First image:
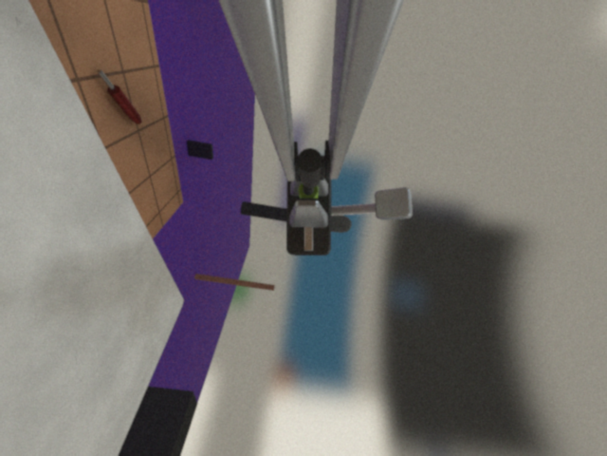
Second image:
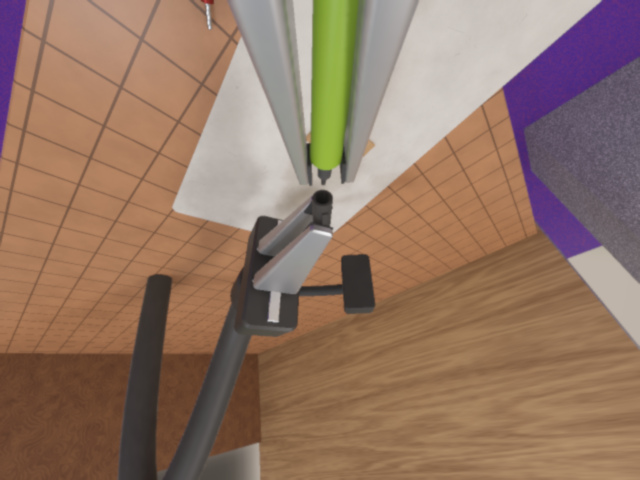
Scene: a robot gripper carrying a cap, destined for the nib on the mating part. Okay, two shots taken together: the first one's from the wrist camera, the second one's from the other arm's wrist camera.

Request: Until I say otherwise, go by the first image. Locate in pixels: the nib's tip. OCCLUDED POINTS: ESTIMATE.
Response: (307, 182)
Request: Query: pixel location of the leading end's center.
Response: (310, 178)
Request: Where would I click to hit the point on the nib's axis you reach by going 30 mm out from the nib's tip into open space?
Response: (307, 167)
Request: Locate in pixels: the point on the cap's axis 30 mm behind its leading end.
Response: (309, 163)
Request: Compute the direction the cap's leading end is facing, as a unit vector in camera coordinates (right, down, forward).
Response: [0.05, 0.07, 1.00]
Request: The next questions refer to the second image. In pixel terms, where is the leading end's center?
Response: (322, 197)
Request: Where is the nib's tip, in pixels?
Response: (323, 183)
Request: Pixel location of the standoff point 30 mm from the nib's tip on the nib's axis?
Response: (320, 212)
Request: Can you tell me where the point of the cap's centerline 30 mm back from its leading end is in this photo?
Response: (321, 222)
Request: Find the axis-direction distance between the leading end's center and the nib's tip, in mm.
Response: 10.6 mm
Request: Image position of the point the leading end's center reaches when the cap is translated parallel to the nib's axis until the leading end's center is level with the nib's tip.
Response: (323, 186)
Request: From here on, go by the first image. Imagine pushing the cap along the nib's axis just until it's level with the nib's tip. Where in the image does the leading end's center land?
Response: (310, 182)
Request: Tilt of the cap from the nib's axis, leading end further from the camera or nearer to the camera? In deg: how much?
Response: Further, 2°
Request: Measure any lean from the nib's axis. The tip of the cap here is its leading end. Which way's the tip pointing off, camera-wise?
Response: Away from the camera.
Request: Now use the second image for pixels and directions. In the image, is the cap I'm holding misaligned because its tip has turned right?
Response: No
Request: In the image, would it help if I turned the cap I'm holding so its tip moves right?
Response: Yes
